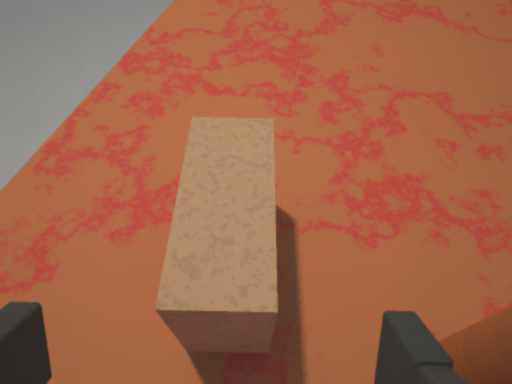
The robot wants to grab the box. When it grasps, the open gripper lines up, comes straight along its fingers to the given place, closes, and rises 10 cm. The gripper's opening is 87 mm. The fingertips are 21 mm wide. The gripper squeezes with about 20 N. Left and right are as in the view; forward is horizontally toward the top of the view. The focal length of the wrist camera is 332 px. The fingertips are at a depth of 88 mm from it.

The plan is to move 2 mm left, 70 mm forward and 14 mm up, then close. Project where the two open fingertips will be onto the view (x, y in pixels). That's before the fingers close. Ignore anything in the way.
(96, 120) and (343, 126)

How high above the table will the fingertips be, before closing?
107 mm

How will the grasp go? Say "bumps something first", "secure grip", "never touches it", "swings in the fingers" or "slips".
never touches it

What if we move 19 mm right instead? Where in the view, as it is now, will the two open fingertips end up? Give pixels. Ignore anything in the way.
(121, 341) and (449, 349)

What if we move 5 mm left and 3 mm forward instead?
(33, 330) and (357, 337)

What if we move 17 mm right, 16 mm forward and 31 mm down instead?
(151, 312) and (387, 317)

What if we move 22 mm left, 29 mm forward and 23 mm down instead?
(46, 270) and (281, 276)

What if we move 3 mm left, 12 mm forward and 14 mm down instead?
(74, 310) and (346, 316)

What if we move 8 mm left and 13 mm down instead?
(42, 350) and (338, 357)

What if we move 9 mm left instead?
(14, 340) and (345, 348)
